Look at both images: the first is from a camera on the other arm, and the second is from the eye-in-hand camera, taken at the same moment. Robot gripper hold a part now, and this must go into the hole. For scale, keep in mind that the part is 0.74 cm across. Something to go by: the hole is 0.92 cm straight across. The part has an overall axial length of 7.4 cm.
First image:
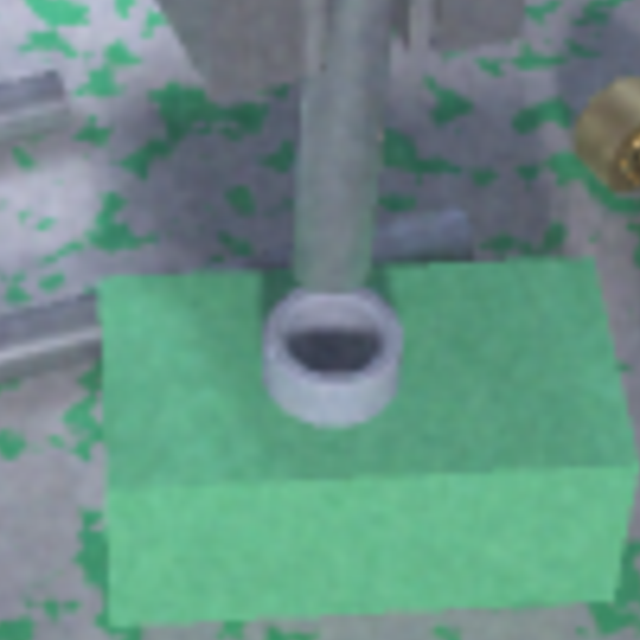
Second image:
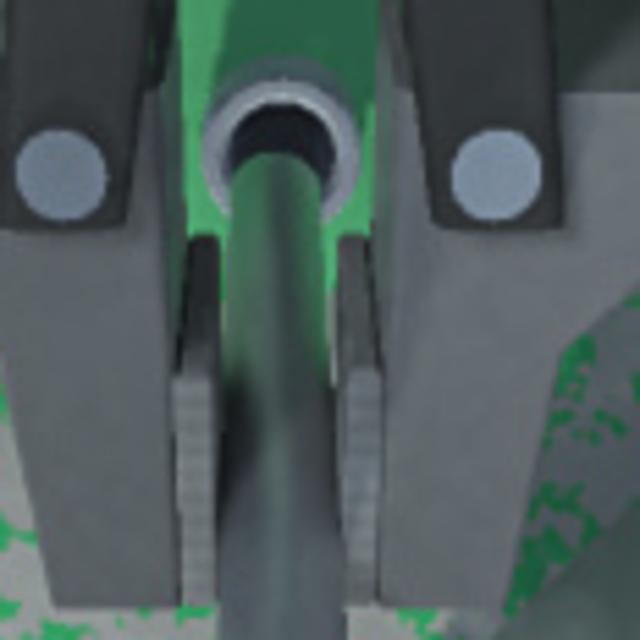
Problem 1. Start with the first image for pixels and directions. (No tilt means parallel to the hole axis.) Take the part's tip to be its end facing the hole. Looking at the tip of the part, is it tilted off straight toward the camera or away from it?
Away

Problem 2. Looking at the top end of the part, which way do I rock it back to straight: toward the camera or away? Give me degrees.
Away from the camera, 1.8°

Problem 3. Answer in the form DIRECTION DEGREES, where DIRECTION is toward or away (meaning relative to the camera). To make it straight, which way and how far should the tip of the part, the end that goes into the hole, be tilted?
toward 1.8
